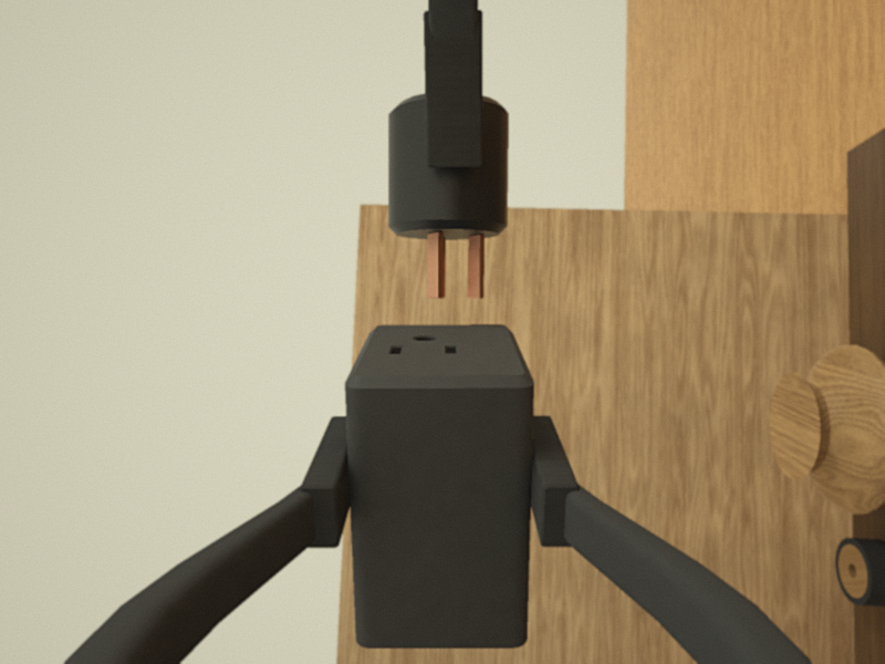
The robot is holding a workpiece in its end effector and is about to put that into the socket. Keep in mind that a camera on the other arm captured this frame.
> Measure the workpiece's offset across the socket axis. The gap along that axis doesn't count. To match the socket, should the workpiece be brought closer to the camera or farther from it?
Closer

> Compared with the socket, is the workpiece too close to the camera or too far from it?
Too far

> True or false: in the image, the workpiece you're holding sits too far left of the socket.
False

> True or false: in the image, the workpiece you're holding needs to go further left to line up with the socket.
True

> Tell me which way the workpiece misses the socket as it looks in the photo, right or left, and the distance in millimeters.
Right, 6 millimeters

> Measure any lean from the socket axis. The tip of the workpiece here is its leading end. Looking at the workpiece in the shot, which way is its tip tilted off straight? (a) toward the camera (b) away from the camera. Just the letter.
a

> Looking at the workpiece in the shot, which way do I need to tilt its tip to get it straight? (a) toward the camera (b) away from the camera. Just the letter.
b

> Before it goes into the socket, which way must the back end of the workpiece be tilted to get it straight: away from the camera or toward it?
The back end must be tilted 10.6° toward the camera.
